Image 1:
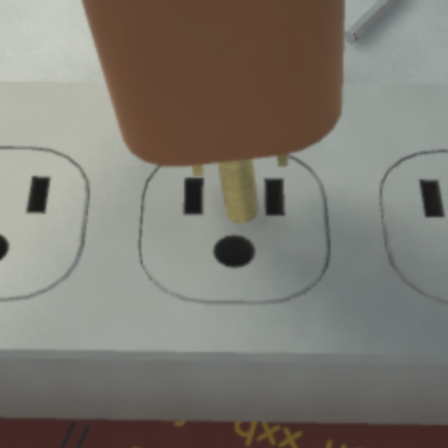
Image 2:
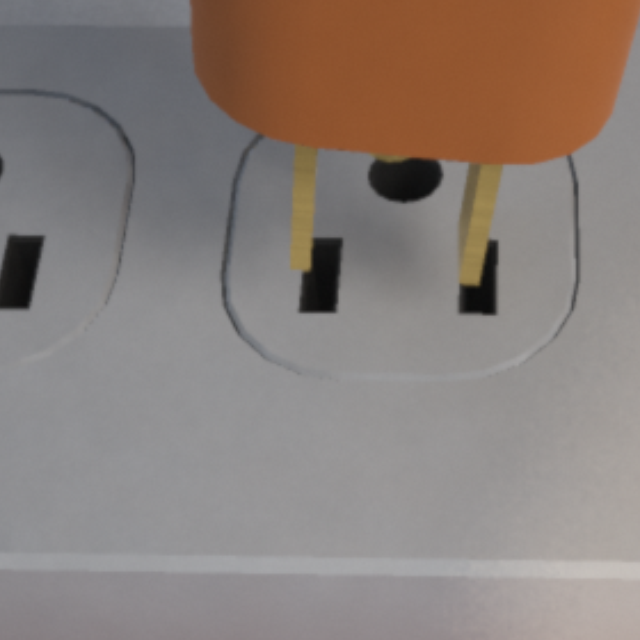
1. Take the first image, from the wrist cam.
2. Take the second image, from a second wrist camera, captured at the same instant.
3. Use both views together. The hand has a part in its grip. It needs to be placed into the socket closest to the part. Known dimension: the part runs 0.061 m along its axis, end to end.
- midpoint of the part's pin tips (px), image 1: (241, 182)
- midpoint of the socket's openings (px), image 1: (234, 221)
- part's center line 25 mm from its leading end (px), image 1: (221, 35)
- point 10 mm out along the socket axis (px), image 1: (236, 173)
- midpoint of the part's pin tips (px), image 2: (386, 199)
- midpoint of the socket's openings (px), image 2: (402, 227)
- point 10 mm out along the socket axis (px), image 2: (396, 135)
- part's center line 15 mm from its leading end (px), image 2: (405, 44)
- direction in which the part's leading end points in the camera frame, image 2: [-0.13, 0.48, 0.87]
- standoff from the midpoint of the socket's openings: 5.7 mm
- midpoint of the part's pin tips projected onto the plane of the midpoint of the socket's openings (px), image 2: (390, 249)
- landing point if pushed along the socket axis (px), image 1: (239, 209)
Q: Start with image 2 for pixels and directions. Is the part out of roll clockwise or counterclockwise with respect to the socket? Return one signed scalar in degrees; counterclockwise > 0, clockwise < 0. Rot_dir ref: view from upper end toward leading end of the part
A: 1
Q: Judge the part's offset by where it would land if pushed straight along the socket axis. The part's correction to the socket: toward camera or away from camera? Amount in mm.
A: Away from camera, 2.3 mm.
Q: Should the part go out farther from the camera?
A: Yes
